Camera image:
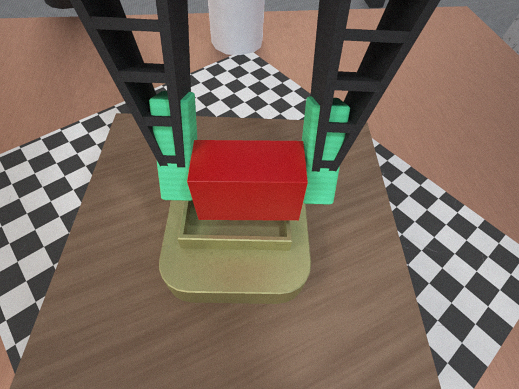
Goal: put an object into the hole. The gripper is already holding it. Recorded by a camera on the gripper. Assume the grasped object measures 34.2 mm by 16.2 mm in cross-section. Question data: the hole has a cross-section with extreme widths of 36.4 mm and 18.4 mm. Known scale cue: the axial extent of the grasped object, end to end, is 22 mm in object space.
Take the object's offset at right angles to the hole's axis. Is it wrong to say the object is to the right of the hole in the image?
No
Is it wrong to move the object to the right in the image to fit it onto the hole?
Yes
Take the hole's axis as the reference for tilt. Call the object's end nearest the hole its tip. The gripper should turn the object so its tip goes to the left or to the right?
So the tip goes to the left.
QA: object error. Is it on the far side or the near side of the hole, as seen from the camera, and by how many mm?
Far side, 1.9 mm
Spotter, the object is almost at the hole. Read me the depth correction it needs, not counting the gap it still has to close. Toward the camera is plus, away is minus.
+1.9 mm
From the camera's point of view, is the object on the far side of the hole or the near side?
The far side
